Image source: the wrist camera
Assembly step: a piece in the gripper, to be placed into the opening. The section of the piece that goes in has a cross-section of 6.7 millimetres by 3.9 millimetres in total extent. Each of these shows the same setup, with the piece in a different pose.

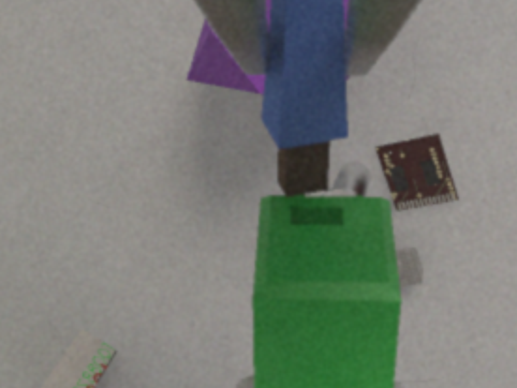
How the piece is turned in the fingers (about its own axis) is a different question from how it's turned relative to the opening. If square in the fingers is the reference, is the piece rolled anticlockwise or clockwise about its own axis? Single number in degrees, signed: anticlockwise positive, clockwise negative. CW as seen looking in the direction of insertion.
19
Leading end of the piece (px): [302, 187]
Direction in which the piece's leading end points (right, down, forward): [-0.01, 0.79, 0.61]

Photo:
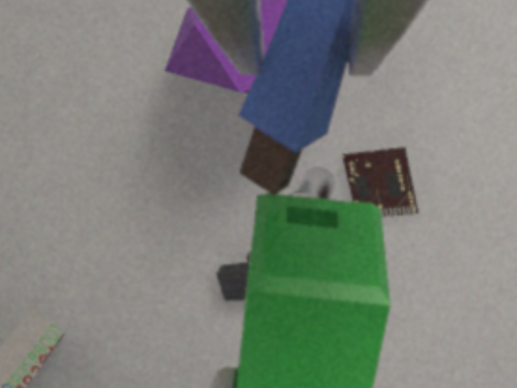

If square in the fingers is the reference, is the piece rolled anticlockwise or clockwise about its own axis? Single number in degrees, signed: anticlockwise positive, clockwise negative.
-32
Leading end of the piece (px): [263, 180]
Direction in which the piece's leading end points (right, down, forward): [-0.29, 0.74, 0.61]

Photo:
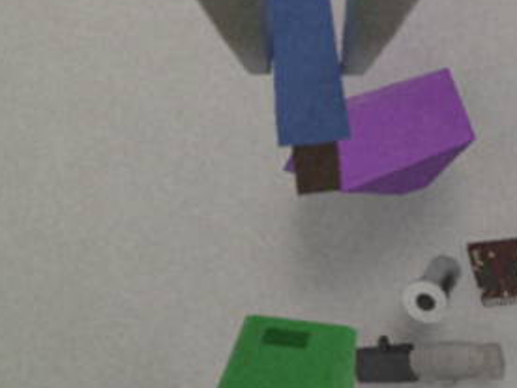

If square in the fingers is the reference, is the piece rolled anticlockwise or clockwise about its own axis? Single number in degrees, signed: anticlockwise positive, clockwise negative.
5
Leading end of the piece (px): [318, 186]
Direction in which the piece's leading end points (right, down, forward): [0.10, 0.78, 0.62]

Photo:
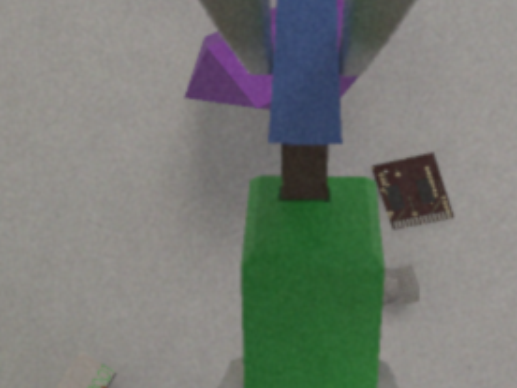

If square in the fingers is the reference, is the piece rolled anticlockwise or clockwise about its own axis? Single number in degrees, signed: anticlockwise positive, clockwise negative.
0
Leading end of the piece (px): [304, 192]
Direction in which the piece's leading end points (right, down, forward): [0.00, 0.84, 0.55]

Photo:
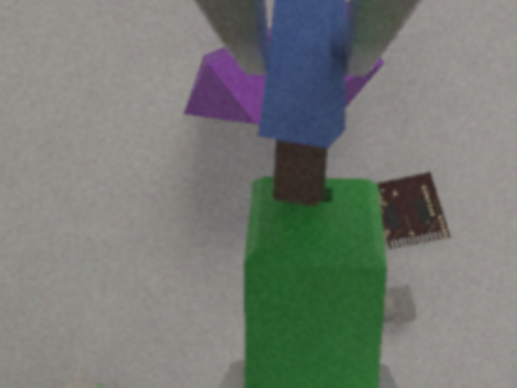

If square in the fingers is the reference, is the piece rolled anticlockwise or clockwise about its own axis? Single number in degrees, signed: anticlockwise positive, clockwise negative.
-18
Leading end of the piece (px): [298, 198]
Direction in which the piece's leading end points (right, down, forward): [-0.05, 0.89, 0.44]

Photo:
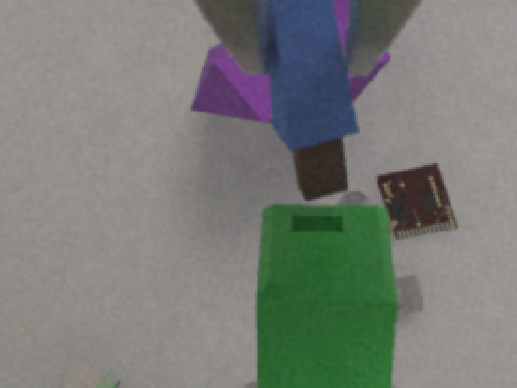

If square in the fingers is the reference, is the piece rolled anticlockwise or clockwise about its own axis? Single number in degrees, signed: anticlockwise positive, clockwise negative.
17
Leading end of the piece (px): [323, 190]
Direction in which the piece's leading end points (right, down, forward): [0.14, 0.82, 0.56]

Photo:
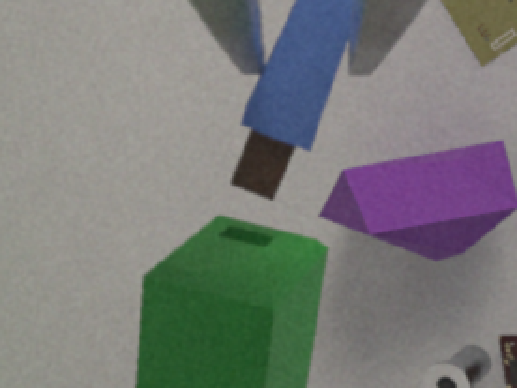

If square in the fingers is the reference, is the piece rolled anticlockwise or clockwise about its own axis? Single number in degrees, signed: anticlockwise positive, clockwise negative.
-3
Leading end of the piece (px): [252, 187]
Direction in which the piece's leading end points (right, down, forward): [-0.36, 0.81, 0.46]

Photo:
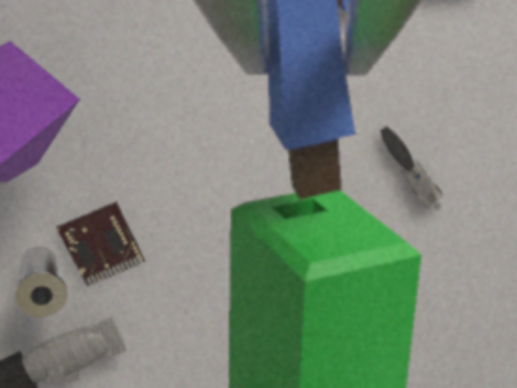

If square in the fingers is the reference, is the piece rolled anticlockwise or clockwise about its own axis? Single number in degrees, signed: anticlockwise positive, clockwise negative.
17
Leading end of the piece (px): [316, 189]
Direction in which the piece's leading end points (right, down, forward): [0.09, 0.81, 0.58]
